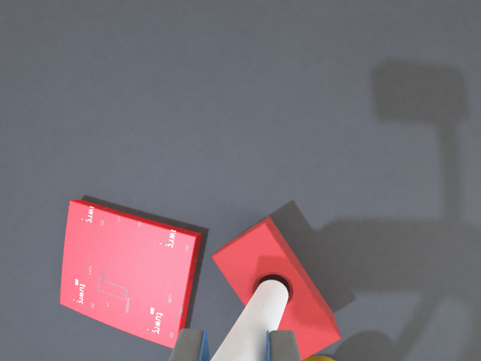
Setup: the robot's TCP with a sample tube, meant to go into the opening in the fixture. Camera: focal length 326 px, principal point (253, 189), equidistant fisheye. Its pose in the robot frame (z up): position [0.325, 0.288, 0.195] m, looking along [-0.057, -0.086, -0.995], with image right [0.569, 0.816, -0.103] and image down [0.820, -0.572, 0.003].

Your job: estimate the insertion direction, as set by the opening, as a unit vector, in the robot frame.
[0.00, 0.00, -1.00]
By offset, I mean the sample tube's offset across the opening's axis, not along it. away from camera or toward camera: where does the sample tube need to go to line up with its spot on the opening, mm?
toward camera, 1.1 mm
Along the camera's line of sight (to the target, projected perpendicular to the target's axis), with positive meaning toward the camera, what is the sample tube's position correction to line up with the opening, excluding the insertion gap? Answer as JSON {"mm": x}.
{"mm": 1.1}
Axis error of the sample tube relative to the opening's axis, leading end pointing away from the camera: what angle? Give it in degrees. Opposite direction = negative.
-5
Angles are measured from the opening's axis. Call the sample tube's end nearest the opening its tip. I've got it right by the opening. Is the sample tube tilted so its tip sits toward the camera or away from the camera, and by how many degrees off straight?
Tip toward the camera, 5°
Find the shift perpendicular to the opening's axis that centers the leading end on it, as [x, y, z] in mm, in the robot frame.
[-0.9, 0.7, 0.0]
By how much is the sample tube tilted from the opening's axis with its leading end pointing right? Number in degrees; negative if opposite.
+7
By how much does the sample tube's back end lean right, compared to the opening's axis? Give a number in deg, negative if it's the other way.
-7
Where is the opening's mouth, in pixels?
(272, 291)
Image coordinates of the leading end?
(272, 294)
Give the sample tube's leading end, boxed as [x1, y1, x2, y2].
[258, 280, 286, 307]
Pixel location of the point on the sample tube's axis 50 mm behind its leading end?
(249, 341)
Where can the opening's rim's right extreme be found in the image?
(289, 293)
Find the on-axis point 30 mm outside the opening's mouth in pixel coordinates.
(269, 312)
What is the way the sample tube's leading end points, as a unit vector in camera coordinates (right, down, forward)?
[0.23, -0.07, 0.97]
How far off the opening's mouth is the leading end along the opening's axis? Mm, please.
1.3 mm
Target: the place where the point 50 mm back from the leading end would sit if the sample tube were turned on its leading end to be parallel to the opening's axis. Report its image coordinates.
(266, 334)
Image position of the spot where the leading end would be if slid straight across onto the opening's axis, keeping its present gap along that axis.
(272, 292)
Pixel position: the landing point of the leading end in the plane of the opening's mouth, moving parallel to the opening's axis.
(272, 293)
